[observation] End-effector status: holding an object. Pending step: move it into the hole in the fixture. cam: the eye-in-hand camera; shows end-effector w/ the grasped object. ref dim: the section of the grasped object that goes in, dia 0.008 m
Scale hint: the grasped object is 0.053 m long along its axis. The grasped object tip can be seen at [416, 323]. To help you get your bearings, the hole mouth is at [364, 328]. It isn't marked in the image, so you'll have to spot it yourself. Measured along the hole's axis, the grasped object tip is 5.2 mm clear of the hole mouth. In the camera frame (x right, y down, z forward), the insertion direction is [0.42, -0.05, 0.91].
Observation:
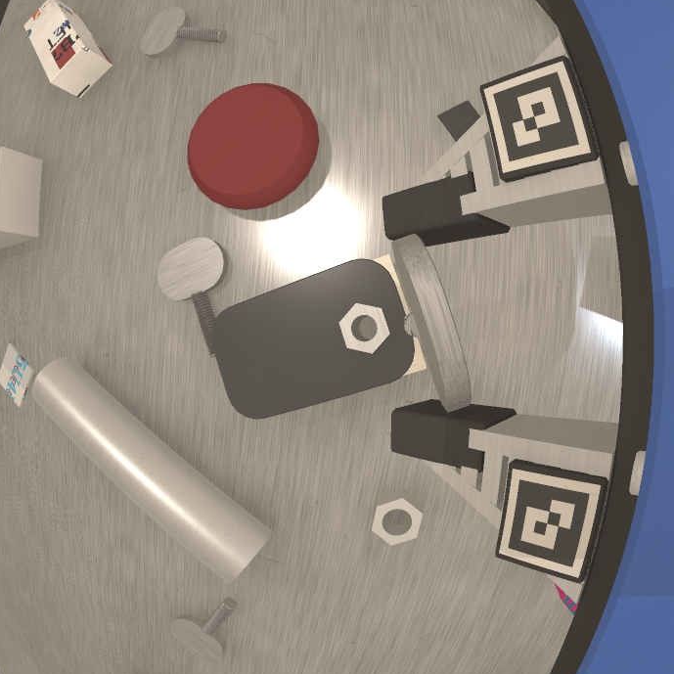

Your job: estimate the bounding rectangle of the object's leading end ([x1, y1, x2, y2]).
[403, 310, 429, 336]

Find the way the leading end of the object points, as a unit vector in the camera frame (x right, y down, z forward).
[0.35, -0.04, 0.93]

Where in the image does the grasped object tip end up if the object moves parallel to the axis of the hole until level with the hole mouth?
[416, 323]

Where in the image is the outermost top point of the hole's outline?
[364, 314]

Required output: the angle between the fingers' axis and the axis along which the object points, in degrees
49

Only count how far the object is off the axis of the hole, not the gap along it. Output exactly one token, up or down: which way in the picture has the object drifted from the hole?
up

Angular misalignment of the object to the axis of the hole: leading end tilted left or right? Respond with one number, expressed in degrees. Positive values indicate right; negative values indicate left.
-4

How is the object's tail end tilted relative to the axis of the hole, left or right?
right

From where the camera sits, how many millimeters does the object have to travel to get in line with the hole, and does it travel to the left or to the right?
16 mm, to the left
